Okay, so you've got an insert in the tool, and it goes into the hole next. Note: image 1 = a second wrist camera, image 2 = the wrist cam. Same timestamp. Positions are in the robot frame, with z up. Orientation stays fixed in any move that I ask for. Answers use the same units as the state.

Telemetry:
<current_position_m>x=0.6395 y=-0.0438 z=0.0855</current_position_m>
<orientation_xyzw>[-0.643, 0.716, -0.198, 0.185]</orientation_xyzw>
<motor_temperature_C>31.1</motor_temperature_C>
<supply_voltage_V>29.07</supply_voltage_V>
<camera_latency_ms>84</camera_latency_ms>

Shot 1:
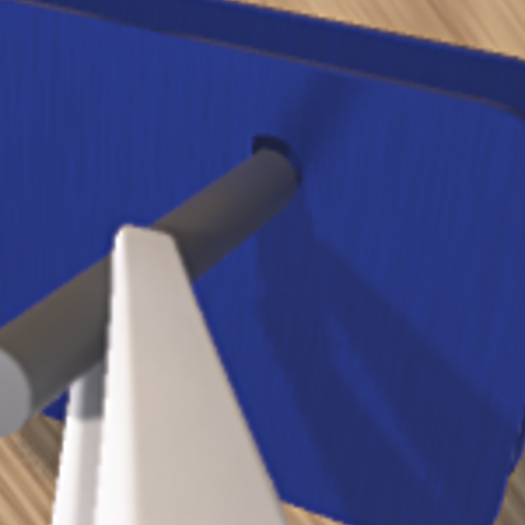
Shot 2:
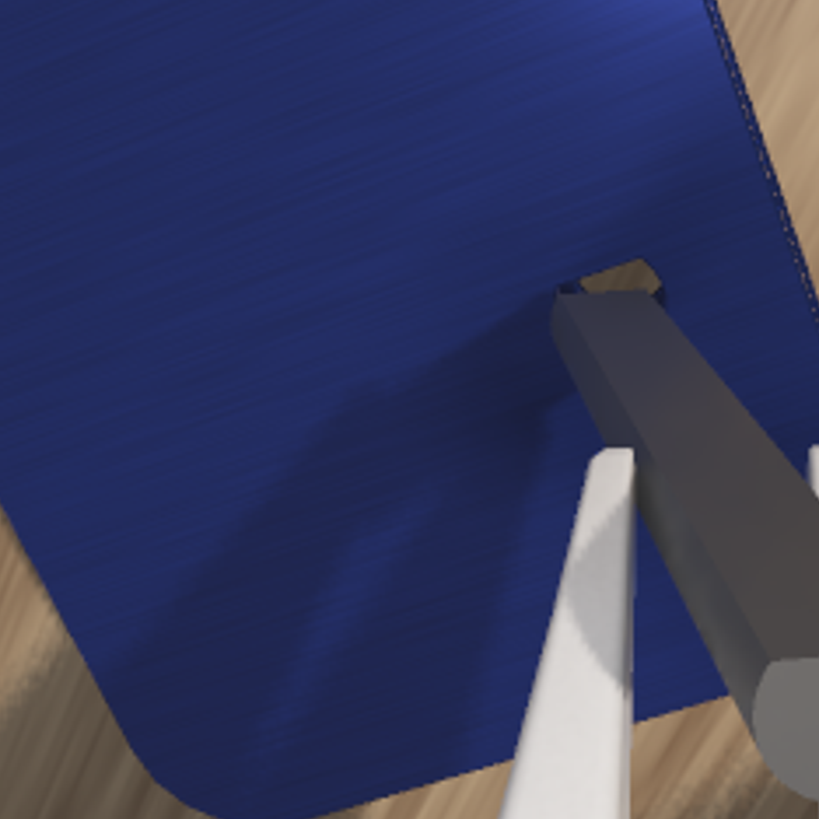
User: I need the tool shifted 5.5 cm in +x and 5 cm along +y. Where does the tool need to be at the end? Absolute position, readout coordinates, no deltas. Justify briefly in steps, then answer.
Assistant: Now at x=0.6395 y=-0.0438 z=0.0855
Move by x=0.0550 y=0.0500 z=0.0000
x: 0.6395 + 0.0550 = 0.6945
y: -0.0438 + 0.0500 = 0.0062
z: 0.0855 + 0.0000 = 0.0855
=> x=0.6945 y=0.0062 z=0.0855
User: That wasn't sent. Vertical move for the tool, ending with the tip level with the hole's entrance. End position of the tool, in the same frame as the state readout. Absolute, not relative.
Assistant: x=0.6395 y=-0.0438 z=0.0819
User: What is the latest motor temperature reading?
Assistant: 31.1 C
